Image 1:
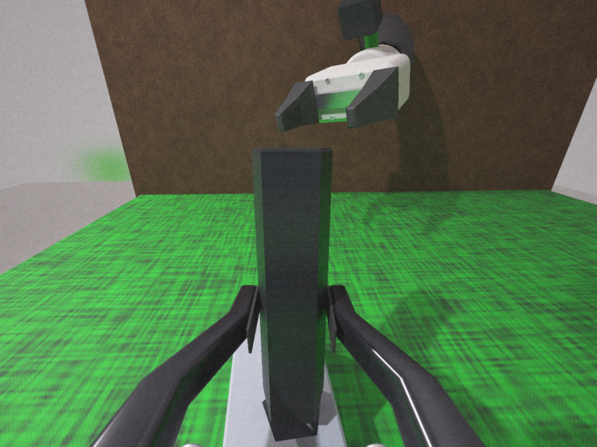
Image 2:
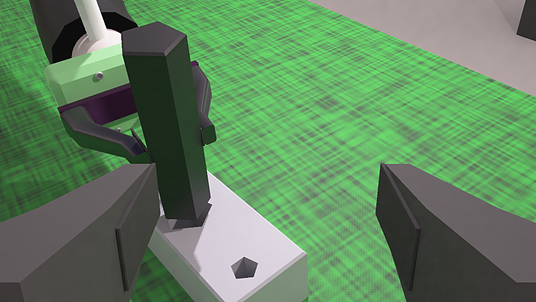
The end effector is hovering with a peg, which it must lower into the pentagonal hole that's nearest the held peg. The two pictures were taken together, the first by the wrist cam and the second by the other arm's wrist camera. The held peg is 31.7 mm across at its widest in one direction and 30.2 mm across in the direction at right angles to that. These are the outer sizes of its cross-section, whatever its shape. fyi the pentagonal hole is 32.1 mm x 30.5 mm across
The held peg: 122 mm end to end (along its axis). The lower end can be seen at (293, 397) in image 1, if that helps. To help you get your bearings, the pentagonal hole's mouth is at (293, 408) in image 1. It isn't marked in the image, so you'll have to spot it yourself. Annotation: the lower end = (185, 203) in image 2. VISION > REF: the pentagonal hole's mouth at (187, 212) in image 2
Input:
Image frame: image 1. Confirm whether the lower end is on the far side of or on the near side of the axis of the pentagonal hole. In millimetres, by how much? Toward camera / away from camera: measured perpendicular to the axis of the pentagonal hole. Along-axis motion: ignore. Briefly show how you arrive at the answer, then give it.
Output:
Image 1: lower end at (293, 397), pentagonal hole at (293, 408)
Image 2: lower end at (185, 203), pentagonal hole at (187, 212)
Let g be the gap along the axis, d the offset away from image 1's camera, and s the offset to the right in image 1
s ≈ 0.0 mm
In image 1 it looks 4.2 mm out along the axis: 0.51 g + 0.86 d = 4.2
In image 2 it looks 5.8 mm out along the axis: 0.72 g - 0.67 d - 0.2 s = 5.8
Solving: g = 8.1 mm, d = 0.1 mm
Answer: Far side, 0.1 mm
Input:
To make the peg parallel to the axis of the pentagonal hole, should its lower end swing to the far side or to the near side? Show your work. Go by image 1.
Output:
If it were straight, the peg would be seen about 32° from end-on
It's seen about 39° from end-on
Its top leans 39 - 32 = 7° to the far side, so its lower end points to the near side
Answer: Far side
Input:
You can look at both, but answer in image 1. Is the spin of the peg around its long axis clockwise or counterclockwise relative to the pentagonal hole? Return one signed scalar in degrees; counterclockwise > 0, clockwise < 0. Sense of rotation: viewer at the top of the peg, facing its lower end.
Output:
-8
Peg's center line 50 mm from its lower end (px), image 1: (292, 313)
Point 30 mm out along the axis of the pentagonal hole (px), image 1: (292, 368)
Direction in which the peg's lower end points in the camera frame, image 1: [0.00, 0.96, 0.29]
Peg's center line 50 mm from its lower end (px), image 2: (173, 148)
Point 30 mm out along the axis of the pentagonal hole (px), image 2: (179, 178)
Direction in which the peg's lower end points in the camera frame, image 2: [0.01, 0.71, 0.70]
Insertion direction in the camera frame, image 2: [0.07, 0.78, 0.62]
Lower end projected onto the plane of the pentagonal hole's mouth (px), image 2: (187, 212)
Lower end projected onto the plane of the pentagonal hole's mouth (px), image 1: (293, 408)
